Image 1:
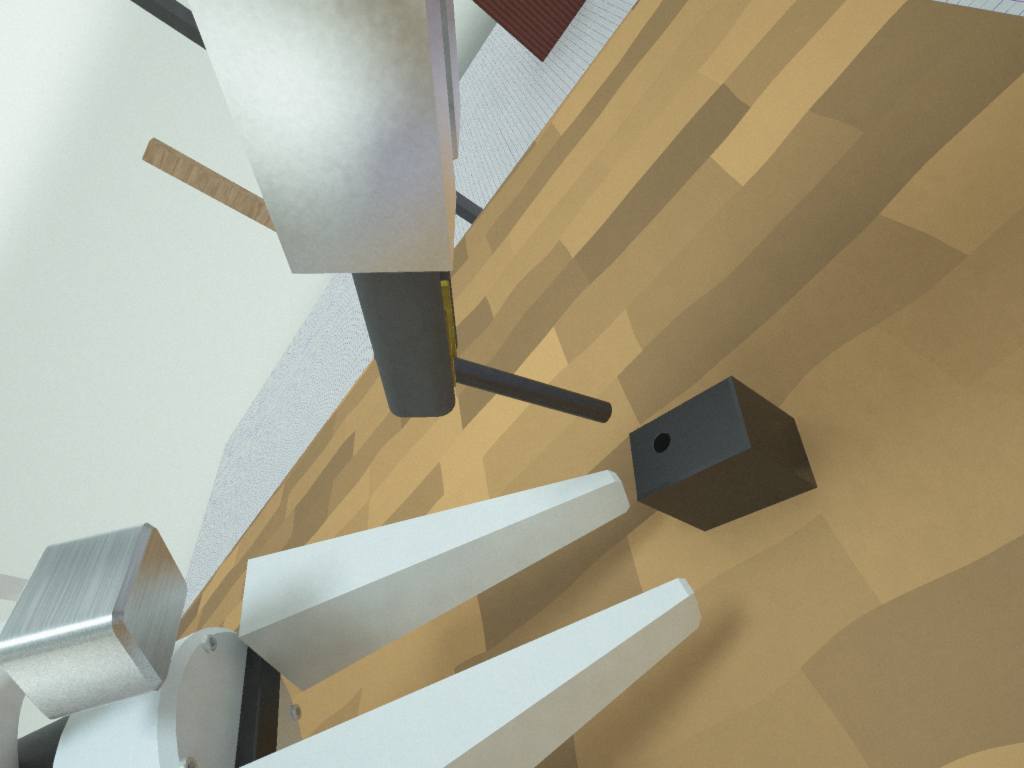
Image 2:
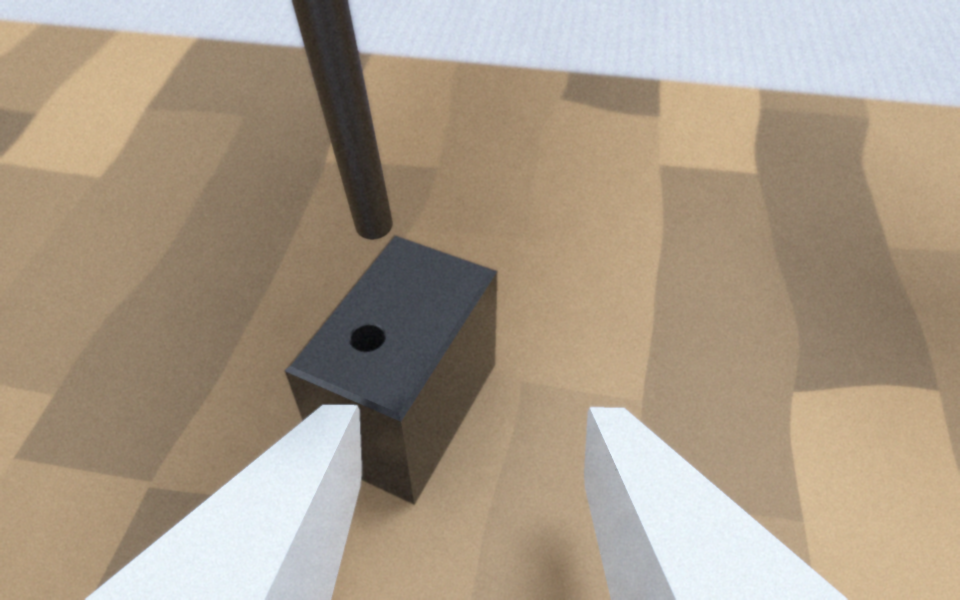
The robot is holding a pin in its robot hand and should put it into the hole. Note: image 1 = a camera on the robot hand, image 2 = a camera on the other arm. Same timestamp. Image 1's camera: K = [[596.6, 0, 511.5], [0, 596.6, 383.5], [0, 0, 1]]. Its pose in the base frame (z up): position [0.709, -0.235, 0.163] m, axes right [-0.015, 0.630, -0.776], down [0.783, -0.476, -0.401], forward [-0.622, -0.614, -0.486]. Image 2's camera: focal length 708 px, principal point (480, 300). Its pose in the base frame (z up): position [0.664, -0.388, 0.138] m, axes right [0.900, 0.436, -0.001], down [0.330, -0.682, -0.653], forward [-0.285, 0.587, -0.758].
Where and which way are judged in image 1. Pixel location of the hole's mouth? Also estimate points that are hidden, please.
(661, 442)
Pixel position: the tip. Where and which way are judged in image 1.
(605, 412)
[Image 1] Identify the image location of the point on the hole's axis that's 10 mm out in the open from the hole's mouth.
(638, 430)
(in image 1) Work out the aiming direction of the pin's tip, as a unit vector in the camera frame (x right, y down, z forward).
[0.87, 0.25, 0.41]
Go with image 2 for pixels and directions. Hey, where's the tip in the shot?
(374, 225)
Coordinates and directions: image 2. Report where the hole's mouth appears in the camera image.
(367, 337)
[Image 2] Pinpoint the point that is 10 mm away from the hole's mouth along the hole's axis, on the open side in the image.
(360, 302)
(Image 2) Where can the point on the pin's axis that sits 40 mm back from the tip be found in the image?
(321, 7)
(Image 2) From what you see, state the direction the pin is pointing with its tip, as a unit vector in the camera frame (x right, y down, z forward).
[0.01, 0.50, 0.87]
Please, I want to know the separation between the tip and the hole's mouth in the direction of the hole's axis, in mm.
27 mm
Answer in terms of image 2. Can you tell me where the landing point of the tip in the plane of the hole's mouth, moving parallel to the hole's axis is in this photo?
(390, 332)
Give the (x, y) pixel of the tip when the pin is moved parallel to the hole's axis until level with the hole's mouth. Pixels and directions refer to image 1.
(670, 447)
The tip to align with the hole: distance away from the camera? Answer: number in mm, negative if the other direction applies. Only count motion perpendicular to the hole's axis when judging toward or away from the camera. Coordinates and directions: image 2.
0
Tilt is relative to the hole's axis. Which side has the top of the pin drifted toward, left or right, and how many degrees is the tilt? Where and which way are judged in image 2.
Left, 3.1°
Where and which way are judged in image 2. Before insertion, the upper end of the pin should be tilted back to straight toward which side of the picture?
Right
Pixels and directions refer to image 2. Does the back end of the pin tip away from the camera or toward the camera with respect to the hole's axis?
Toward
